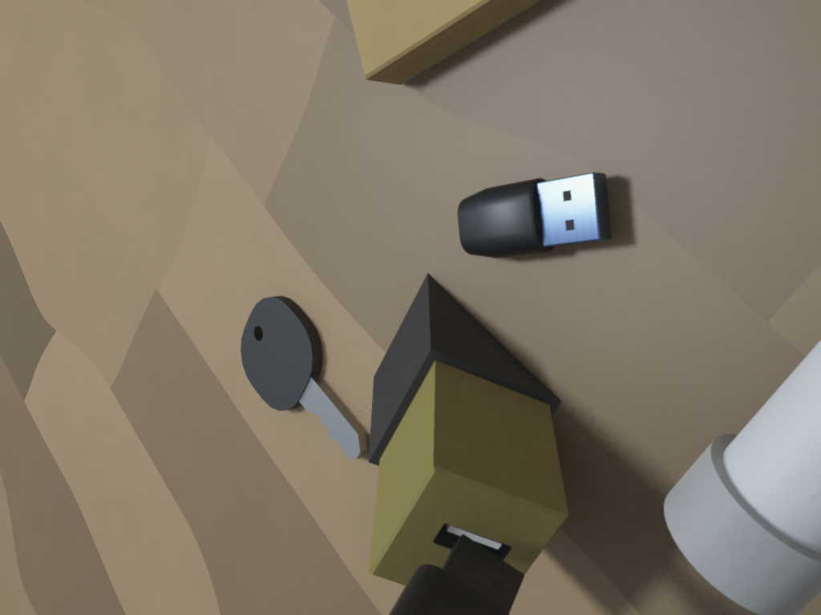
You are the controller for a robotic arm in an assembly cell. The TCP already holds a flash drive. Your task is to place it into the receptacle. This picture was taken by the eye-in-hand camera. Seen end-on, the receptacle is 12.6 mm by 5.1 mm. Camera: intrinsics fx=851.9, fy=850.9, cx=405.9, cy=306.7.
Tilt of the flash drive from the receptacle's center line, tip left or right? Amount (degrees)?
right, 20 degrees

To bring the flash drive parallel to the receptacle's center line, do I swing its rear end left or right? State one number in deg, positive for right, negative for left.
20

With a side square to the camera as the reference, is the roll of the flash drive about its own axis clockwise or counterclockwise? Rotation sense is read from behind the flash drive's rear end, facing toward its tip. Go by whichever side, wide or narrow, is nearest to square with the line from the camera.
clockwise

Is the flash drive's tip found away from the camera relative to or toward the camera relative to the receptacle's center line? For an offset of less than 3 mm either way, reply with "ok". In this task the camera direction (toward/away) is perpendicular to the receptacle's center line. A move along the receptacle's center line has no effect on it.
ok

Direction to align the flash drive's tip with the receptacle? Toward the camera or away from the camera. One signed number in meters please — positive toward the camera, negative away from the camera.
0.000

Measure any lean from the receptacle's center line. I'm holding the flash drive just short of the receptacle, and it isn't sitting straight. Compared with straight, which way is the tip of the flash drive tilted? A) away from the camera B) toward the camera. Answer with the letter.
A
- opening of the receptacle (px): (472, 544)
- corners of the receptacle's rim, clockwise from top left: (444, 522), (512, 546), (498, 566), (431, 542)
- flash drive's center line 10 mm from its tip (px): (468, 602)
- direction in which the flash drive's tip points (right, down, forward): [0.38, -0.38, 0.84]
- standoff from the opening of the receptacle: 0.004 m
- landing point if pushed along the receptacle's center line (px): (487, 544)
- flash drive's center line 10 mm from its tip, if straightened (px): (490, 610)
